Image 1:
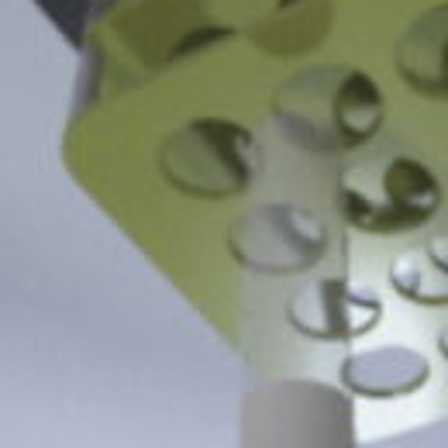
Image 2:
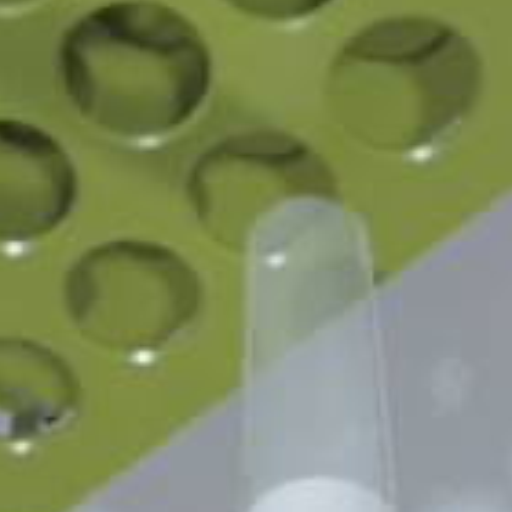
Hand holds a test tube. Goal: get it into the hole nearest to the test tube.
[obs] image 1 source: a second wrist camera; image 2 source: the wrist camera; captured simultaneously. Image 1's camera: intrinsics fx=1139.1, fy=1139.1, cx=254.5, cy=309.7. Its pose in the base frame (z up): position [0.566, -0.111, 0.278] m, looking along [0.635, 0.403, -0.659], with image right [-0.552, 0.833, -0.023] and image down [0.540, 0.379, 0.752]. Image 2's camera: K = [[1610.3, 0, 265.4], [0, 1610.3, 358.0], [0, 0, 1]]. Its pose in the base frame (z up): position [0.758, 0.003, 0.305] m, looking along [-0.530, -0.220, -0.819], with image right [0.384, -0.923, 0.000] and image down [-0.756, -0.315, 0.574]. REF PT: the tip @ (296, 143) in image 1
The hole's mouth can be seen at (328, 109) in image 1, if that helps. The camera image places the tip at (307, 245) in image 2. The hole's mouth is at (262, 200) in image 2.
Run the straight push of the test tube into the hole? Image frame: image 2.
Not yet. Move the test tube 5.5 mm to the left. Then guide it straight in.
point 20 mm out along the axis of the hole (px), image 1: (330, 189)
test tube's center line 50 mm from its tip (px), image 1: (297, 387)
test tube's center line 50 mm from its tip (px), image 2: (318, 509)
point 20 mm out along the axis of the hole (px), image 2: (262, 283)
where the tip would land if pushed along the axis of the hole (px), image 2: (305, 202)
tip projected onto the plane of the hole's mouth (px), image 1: (296, 102)
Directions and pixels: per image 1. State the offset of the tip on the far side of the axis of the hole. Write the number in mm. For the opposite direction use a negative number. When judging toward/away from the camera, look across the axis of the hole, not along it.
-1.7
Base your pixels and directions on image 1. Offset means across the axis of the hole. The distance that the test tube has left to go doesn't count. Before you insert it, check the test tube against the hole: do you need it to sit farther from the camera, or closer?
Farther
